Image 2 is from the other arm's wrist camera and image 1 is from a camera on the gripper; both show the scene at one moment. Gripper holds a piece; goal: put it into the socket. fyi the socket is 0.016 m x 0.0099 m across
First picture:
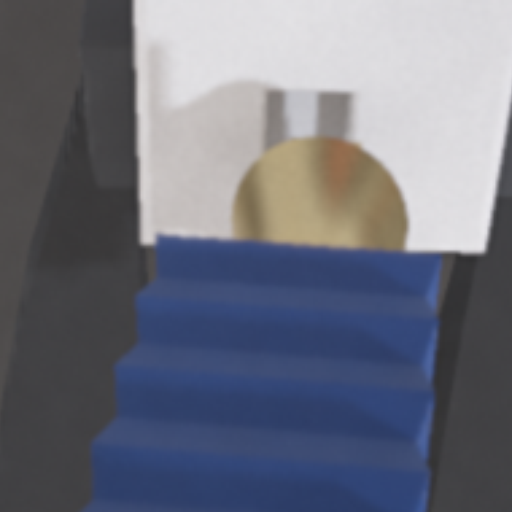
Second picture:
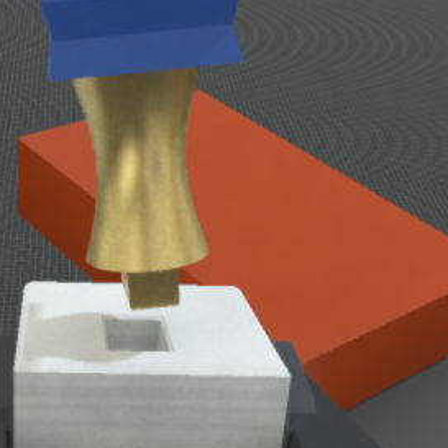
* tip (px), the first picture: (325, 190)
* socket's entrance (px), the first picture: (307, 153)
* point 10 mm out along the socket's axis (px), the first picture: (309, 202)
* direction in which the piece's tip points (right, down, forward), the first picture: [0.12, -0.69, 0.72]
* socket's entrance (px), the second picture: (136, 332)
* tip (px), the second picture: (150, 296)
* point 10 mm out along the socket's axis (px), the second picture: (139, 275)
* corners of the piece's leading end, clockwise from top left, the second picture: (123, 288), (167, 283), (178, 305), (131, 310)
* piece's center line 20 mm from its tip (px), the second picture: (141, 175)
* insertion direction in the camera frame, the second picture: [-0.03, 0.91, 0.41]
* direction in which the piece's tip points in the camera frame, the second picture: [0.09, 0.92, 0.37]
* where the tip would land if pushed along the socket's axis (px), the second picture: (147, 333)
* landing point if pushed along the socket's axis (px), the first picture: (323, 158)
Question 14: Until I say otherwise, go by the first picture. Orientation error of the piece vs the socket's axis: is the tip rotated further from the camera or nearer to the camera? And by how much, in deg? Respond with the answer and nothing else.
3 degrees further
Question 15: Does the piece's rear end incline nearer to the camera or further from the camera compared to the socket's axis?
nearer
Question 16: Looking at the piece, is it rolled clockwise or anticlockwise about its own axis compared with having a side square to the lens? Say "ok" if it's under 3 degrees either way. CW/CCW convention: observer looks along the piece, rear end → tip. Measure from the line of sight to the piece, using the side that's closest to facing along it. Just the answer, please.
anticlockwise
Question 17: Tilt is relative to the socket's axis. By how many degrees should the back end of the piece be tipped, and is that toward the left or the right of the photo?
7°, toward the right.
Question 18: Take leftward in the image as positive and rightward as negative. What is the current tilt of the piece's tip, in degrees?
-7°
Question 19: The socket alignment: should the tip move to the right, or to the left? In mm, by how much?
1.8 mm left
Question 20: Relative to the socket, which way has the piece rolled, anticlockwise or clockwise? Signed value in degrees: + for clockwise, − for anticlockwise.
-2
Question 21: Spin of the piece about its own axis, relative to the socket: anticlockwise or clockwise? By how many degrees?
2 degrees anticlockwise
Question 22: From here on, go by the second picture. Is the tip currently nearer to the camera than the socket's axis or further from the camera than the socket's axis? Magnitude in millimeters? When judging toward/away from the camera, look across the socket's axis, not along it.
0.4 mm nearer
